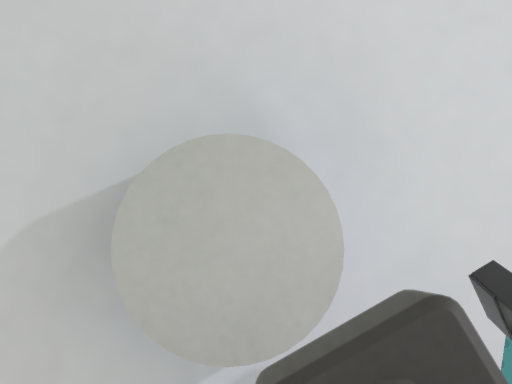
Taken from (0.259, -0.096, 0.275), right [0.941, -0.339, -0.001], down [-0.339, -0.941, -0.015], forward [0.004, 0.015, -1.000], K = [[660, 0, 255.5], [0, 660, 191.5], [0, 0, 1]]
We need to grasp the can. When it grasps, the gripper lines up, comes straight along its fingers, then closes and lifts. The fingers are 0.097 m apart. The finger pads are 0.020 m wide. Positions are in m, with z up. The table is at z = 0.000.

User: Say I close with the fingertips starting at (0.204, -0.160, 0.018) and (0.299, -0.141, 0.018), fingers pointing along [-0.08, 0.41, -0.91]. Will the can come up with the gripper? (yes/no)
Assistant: no
